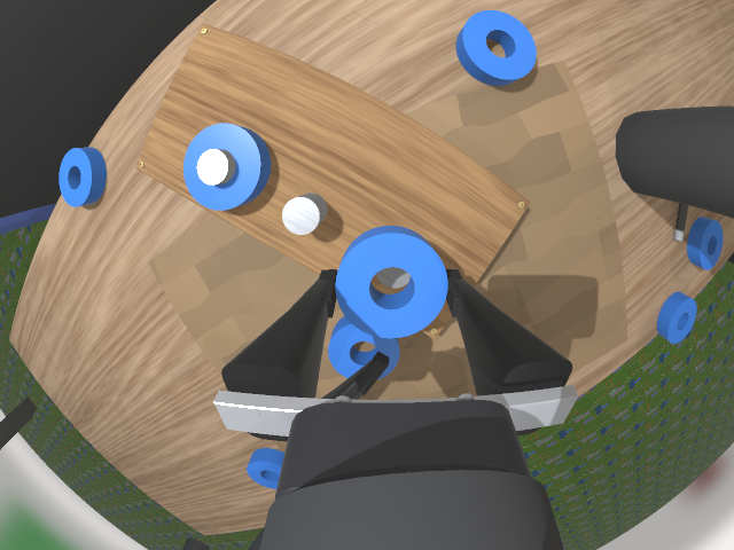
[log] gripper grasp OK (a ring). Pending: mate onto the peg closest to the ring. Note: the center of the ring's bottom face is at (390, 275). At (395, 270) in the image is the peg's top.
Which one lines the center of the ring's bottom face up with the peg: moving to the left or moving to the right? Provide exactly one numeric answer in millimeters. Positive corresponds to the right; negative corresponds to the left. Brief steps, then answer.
Leading end at (390, 275), peg at (395, 270)
Gap along the axis ≈ 10.7 mm
Pushed straight on, it lands at (389, 269)
Its miss has a component of 5.6 px to the left
Scale that way ≈ 1.72 px/mm
Offset = 5.6 / 1.72 = 3.3 mm
Answer: 3.3
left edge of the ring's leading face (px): (340, 283)
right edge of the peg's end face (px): (413, 267)
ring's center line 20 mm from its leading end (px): (392, 288)
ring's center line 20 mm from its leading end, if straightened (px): (392, 288)
